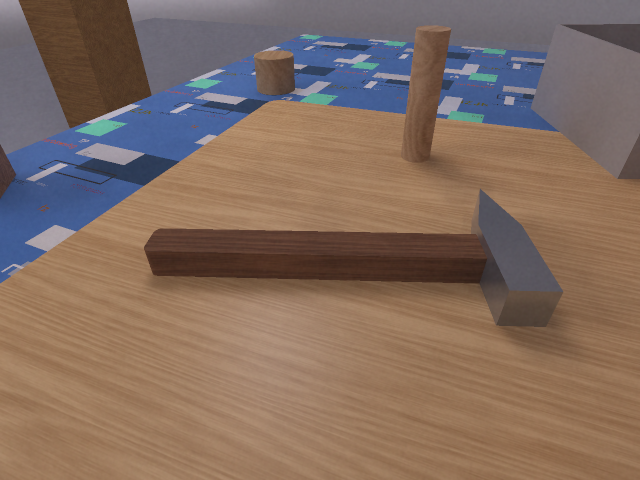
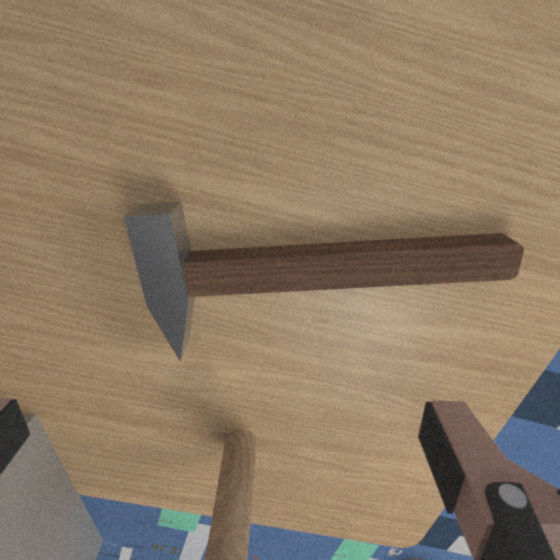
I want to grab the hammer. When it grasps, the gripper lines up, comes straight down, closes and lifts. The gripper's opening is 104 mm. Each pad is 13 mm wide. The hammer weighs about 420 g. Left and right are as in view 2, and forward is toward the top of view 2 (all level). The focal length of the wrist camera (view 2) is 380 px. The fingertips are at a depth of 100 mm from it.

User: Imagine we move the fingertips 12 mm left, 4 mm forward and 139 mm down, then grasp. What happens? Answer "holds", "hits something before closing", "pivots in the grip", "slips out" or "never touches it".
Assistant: hits something before closing

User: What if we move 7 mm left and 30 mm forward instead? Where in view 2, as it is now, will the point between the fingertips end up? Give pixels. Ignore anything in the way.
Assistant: (180, 321)

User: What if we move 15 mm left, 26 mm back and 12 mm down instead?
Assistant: (186, 447)
